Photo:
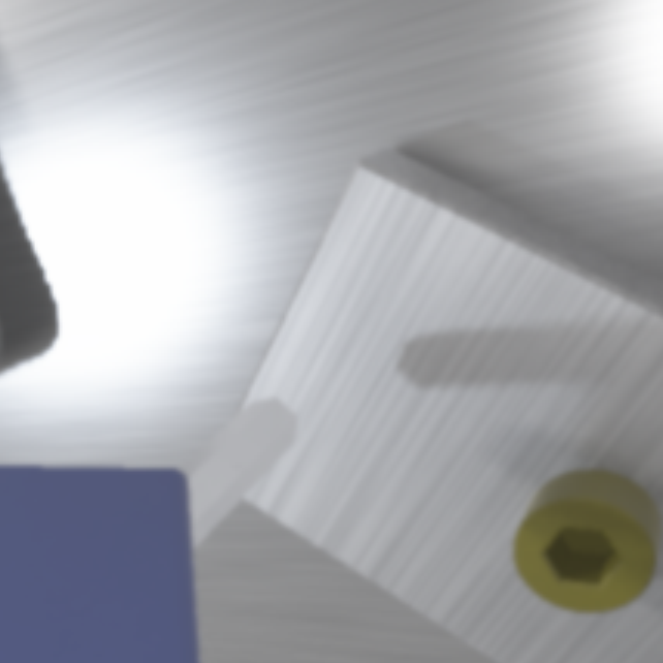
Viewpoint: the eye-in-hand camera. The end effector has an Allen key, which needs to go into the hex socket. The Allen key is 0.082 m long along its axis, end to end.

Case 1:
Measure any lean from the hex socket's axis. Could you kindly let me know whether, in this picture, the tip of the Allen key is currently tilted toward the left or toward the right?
The tip is tilted toward the right.
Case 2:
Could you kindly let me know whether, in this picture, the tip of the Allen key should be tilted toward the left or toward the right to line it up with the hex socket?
The tip should be tilted toward the left.
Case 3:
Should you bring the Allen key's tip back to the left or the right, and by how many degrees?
The left, 3°
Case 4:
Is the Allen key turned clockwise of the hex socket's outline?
No.
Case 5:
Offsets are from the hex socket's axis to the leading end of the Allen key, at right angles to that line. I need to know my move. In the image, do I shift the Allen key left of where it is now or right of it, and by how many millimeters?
Right of it, 41.9 mm
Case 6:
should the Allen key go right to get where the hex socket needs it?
yes
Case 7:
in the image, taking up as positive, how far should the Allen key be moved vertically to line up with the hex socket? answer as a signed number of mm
-14.5 mm
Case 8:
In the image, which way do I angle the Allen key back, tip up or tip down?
Tip down
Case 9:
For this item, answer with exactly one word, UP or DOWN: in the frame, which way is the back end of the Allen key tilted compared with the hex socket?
DOWN
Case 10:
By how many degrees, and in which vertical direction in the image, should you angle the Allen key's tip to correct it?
7° down
